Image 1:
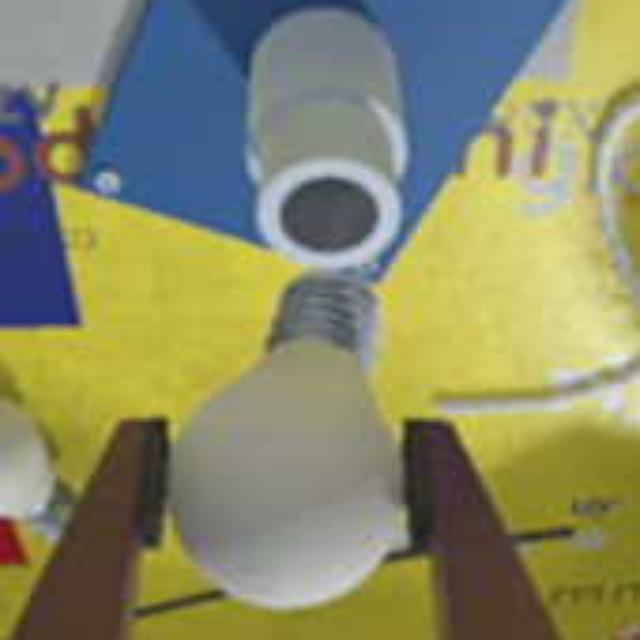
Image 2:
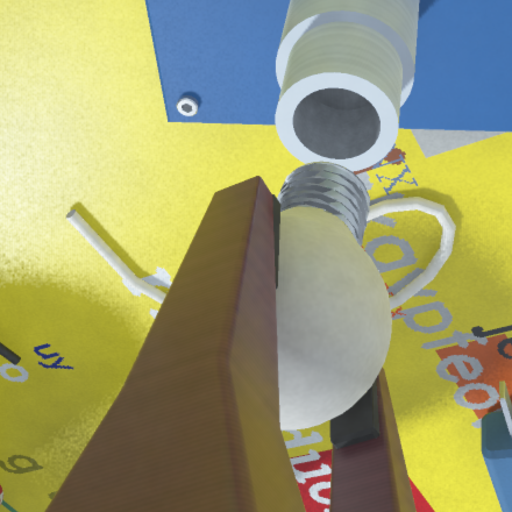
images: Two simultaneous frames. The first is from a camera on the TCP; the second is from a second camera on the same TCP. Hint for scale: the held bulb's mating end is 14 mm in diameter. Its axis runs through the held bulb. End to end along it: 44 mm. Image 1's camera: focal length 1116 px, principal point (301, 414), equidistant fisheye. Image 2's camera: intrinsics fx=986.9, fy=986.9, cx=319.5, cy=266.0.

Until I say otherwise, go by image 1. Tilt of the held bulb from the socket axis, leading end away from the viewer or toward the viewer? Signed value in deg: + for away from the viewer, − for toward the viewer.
+2
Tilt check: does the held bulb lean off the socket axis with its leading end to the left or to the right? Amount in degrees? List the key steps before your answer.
Leading end at (332, 306)
30 mm back along its center line: (286, 485)
If it were straight, that would be at (338, 491)
The difference has a component of 51.9 px to the left
At about 8.91 px/mm, that's 51.9 / 8.91 = 5.8 mm
Its tail end leans asin(5.8 / 30) = 11° that way, so its leading end points to the right
=> Right, 11°
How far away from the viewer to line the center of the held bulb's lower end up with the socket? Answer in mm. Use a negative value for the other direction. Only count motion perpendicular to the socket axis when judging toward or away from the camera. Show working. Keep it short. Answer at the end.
Image 1: leading end at (332, 306), socket at (329, 216)
Image 2: leading end at (325, 199), socket at (336, 124)
Let g be the gap along the axis, d the offset away from image 1's camera, and s the offset to the right in image 1
s ≈ 0.0 mm
In image 1 it looks 11.7 mm out along the axis: 0.63 g + 0.78 d = 11.7
In image 2 it looks 0.1 mm across the axis (right is positive): -0.82 d + 0.58 s = 0.1
Solving: g = 18.7 mm, d = -0.1 mm
=> +0.1
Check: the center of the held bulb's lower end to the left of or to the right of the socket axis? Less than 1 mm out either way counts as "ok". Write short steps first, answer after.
Leading end at (332, 306), socket at (329, 216)
Gap along the axis ≈ 18.7 mm
Pushed straight in, it lands at (329, 215)
Its miss has a component of 0.1 px to the left
Scale that way ≈ 7.04 px/mm
Offset = 0.1 / 7.04 = 0.0 mm
=> ok
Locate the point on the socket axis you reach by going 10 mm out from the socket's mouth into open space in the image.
(330, 262)
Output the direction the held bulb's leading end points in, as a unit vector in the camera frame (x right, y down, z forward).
[0.19, -0.73, 0.65]
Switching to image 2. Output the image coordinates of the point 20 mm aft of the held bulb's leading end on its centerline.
(300, 275)
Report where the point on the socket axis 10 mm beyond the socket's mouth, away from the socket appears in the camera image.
(330, 163)
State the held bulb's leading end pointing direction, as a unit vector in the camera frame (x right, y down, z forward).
[0.17, -0.56, 0.81]
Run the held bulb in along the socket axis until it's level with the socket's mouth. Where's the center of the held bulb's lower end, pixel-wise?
(337, 124)
